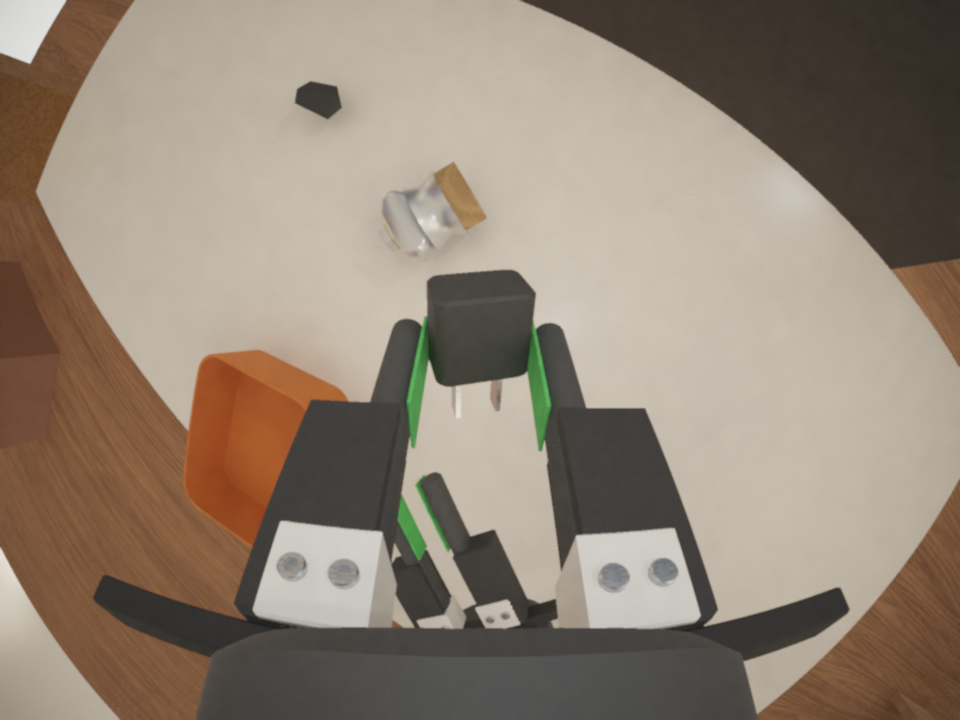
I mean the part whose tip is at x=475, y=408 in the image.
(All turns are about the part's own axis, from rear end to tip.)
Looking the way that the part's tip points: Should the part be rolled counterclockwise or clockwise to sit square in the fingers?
clockwise
